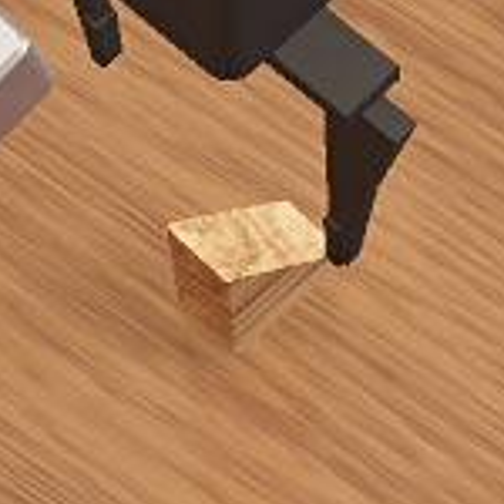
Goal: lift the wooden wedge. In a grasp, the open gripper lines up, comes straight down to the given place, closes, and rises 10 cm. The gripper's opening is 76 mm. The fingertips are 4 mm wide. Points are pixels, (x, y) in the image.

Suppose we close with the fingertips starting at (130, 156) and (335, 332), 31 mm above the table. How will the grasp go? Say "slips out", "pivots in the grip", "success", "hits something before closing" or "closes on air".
success
